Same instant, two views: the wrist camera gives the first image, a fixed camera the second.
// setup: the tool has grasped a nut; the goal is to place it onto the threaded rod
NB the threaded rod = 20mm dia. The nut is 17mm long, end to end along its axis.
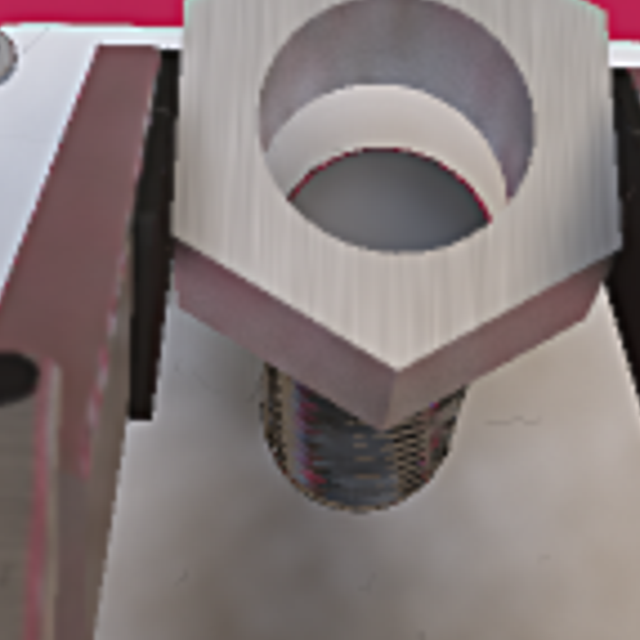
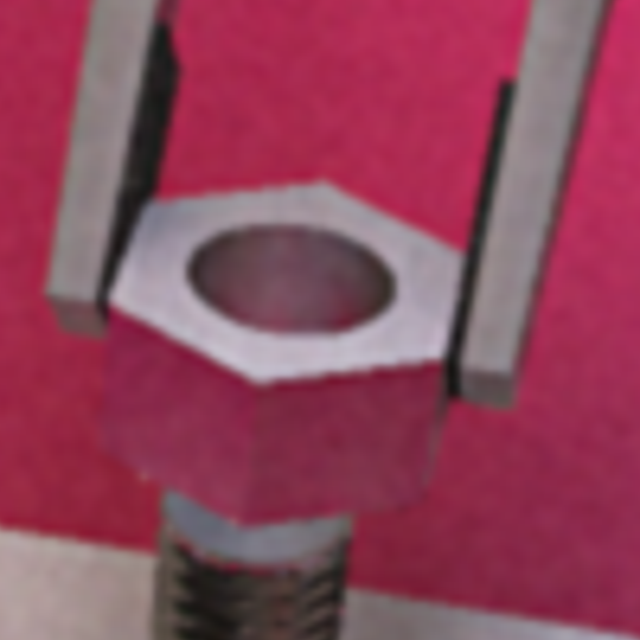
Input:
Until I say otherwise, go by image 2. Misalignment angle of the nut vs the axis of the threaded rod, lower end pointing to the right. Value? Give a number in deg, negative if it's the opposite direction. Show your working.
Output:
Lower end at (275, 427)
10 mm back along its center line: (285, 341)
If it were straight, that would be at (283, 344)
The difference has a component of 1.0 px to the right
At about 10.33 px/mm, that's 1.0 / 10.33 = 0.1 mm
Its upper end leans asin(0.1 / 10) = 1° that way, so its lower end points to the left
Answer: -1
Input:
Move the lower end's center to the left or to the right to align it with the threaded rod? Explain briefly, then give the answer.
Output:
Lower end at (275, 427), threaded rod at (257, 503)
Gap along the axis ≈ 9.7 mm
Pushed straight on, it lands at (268, 505)
Its miss has a component of 11.4 px to the right
Scale that way ≈ 10.03 px/mm
Offset = 11.4 / 10.03 = 1.1 mm
Answer: Left
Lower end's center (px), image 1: (381, 201)
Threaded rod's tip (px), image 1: (387, 248)
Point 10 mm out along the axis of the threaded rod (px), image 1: (395, 200)
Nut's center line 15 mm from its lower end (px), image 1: (394, 129)
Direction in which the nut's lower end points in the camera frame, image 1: [-0.02, 0.52, 0.85]
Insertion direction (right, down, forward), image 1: [-0.03, 0.57, 0.82]
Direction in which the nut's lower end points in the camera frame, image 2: [-0.08, 0.75, 0.65]
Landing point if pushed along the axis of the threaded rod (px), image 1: (373, 247)
